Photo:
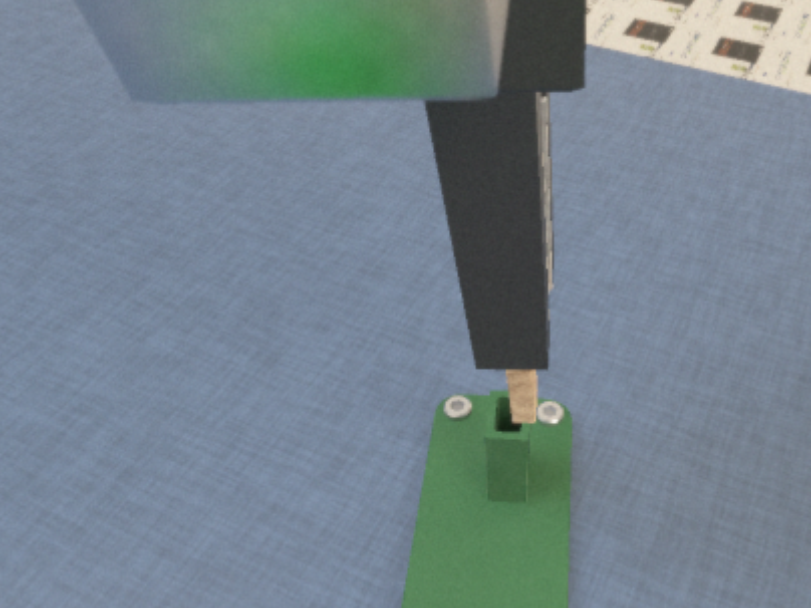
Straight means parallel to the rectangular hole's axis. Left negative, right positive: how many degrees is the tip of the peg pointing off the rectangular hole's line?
4°
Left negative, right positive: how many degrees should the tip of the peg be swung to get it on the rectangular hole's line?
-4°
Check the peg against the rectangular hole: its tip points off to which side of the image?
Right
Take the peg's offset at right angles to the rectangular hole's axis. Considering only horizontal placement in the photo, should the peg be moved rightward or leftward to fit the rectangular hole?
It should be moved leftward.
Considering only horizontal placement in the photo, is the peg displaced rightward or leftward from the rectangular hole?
It's displaced rightward.
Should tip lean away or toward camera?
toward
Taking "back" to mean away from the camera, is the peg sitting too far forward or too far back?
too far forward
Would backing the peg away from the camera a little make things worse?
No
